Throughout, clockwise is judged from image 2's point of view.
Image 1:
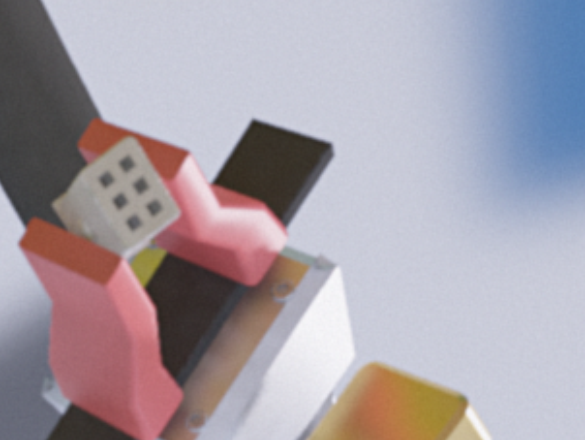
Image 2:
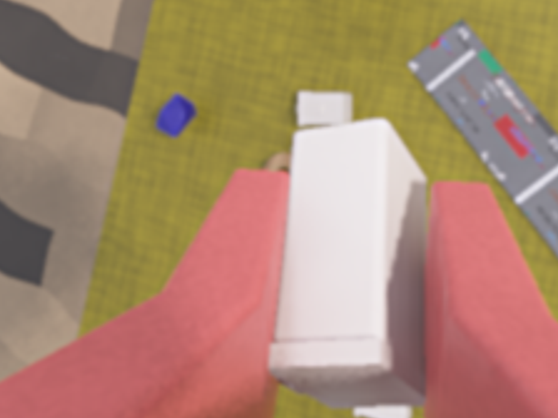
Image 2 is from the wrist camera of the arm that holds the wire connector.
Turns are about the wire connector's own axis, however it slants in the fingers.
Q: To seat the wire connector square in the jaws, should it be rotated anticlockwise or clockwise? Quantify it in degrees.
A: 22° clockwise

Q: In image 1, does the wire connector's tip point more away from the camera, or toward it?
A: toward
